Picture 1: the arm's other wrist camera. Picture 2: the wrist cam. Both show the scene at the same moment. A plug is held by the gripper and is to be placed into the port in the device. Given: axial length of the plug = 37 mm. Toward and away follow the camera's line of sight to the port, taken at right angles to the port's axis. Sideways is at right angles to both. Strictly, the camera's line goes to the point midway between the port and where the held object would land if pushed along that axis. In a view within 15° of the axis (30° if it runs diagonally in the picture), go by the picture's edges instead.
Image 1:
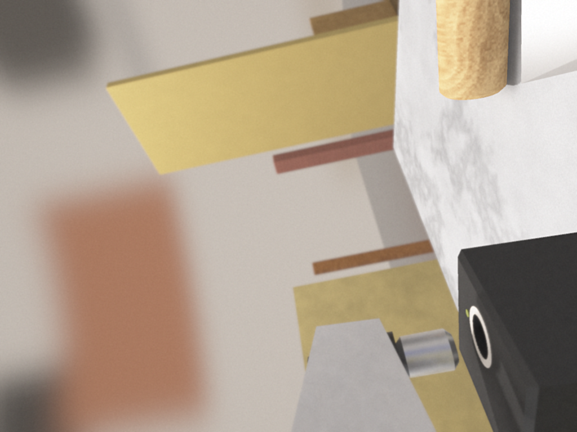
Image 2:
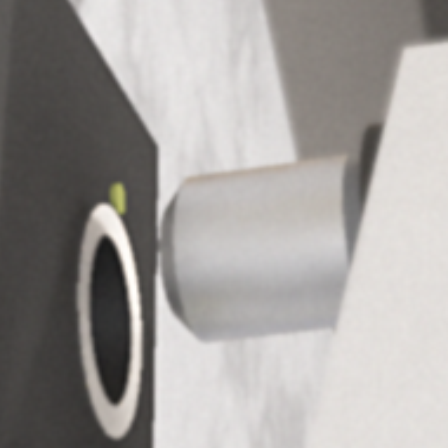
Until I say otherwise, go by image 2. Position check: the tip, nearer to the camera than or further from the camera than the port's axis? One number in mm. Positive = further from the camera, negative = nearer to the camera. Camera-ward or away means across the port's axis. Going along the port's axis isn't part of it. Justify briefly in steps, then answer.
Image 2: tip at (176, 261), port at (110, 318)
Image 1: tip at (454, 347), port at (480, 336)
Let g be the gap along the axis, d the offset away from image 2's camera, and s the offset downward in image 2
s ≈ -3.0 mm
In image 2 it looks 4.4 mm out along the axis: 0.96 g + 0.27 d = 4.4
In image 1 it looks 2.0 mm across the axis (down is positive): -0.9 d + 0.44 s = 2.0
Solving: g = 5.6 mm, d = -3.7 mm
So: -3.7
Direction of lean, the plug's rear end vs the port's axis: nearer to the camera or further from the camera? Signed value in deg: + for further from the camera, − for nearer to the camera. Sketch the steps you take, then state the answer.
If it were straight, the plug would be seen about 76° from end-on
It's seen about 72° from end-on
Its rear end leans 76 - 72 = 4° nearer to the camera, so its tip points further from the camera
So: -4
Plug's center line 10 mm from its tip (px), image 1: (414, 355)
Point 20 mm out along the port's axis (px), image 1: (396, 346)
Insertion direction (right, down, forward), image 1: [0.98, -0.16, -0.13]
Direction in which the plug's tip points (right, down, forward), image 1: [0.96, -0.23, -0.15]
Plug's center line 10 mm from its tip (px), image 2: (324, 242)
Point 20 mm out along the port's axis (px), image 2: (406, 285)
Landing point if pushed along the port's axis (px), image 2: (92, 271)
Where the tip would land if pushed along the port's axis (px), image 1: (477, 345)
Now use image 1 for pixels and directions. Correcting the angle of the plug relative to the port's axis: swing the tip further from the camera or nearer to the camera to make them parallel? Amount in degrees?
Further, 2°
